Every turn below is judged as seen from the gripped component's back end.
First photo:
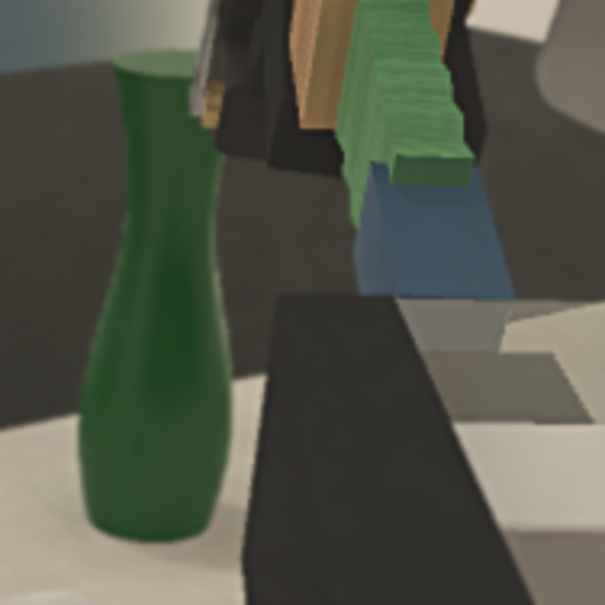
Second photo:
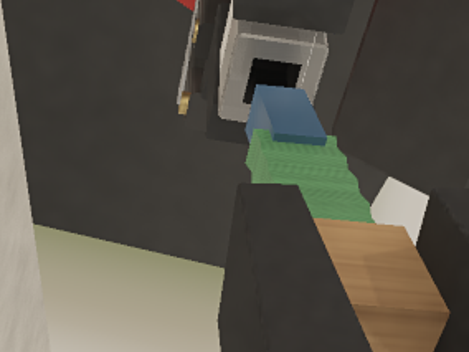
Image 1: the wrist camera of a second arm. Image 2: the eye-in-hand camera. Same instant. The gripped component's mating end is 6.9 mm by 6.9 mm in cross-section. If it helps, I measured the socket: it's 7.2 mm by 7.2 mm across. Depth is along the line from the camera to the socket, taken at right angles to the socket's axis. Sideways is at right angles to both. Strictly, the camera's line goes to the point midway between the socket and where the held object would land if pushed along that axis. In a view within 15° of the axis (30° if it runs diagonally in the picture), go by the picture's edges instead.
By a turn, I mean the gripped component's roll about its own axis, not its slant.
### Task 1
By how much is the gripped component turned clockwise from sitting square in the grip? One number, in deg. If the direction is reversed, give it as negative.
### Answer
4
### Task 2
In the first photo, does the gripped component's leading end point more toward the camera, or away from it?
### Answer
Toward
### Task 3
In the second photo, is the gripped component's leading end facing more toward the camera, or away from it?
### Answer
Away
